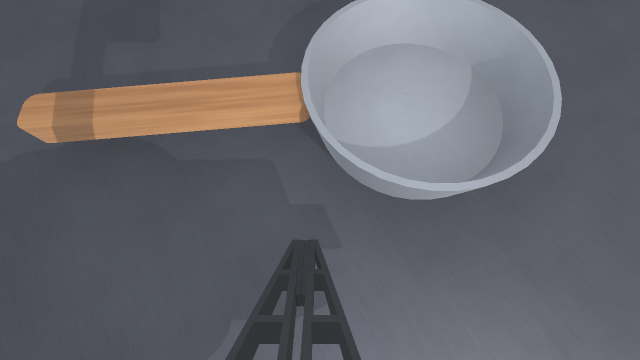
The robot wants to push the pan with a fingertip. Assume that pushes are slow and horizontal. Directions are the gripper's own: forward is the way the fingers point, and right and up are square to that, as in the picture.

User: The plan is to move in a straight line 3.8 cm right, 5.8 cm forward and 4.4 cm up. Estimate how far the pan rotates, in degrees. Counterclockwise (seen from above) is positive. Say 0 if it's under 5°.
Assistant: 0

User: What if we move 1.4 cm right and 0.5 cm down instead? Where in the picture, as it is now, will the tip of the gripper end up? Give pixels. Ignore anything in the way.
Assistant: (338, 254)

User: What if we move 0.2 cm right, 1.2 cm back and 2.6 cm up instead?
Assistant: (305, 214)
